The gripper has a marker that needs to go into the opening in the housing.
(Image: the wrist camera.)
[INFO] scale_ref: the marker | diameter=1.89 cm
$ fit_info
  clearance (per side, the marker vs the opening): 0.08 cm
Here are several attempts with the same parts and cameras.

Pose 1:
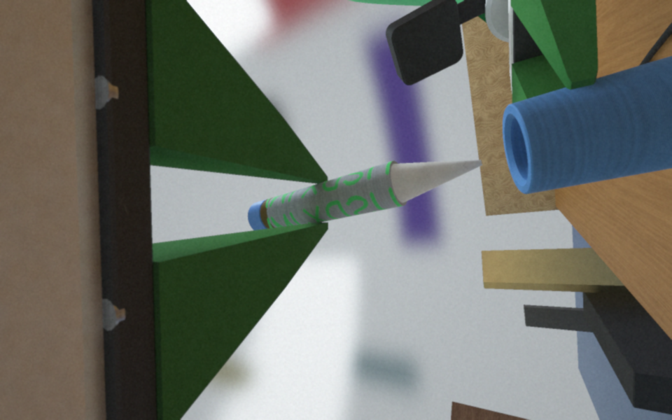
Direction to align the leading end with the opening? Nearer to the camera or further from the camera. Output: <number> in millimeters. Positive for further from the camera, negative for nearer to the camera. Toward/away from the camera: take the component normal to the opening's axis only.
-2.2
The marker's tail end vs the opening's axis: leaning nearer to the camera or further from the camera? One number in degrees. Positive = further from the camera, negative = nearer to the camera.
+10

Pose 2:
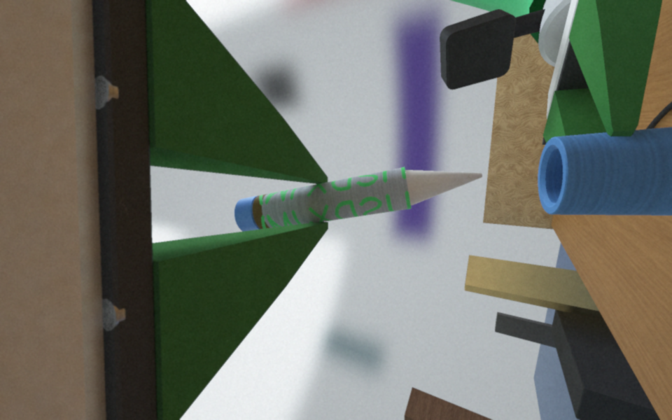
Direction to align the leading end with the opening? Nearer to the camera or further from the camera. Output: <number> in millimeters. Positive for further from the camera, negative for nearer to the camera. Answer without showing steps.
-1.2
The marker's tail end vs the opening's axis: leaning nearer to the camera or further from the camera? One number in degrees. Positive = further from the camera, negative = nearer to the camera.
-7

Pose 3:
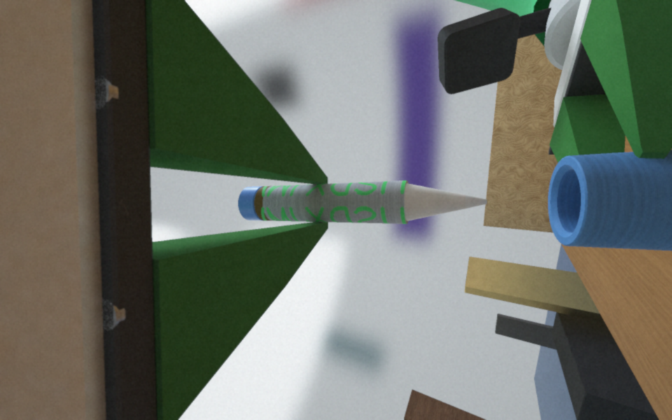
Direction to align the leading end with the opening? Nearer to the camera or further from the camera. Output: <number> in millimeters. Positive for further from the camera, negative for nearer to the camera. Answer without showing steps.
-8.8
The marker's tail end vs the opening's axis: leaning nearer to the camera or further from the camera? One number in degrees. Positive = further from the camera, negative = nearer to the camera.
0

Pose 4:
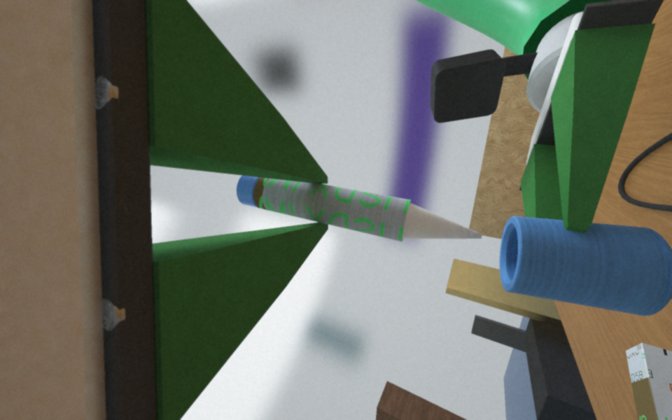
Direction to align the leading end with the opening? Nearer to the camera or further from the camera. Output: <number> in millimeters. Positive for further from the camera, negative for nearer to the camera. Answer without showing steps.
-1.6
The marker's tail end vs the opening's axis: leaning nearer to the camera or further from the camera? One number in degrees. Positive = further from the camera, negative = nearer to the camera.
-3

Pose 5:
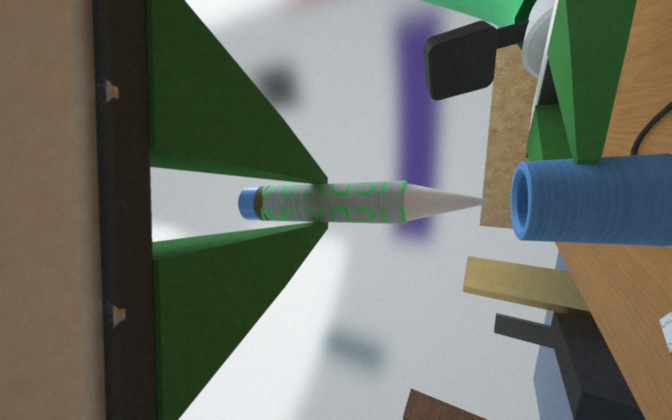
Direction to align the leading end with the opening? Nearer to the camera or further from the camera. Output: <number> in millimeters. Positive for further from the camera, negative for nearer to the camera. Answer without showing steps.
0.0
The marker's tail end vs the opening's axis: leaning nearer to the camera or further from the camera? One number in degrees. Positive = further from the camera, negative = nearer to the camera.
0

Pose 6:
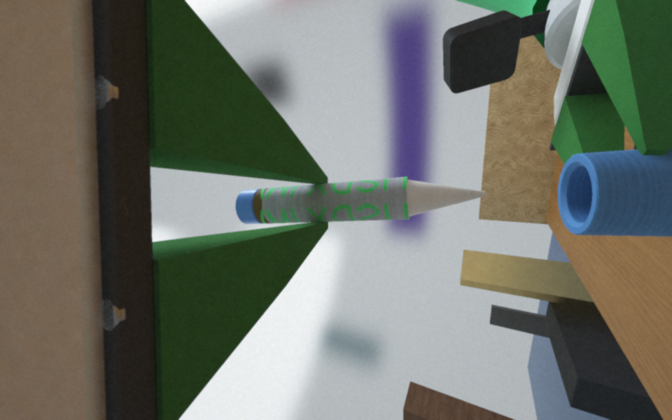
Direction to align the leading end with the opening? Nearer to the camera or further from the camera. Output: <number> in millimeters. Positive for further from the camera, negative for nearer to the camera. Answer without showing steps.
-1.2
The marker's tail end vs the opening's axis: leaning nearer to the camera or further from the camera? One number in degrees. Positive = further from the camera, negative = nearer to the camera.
-2
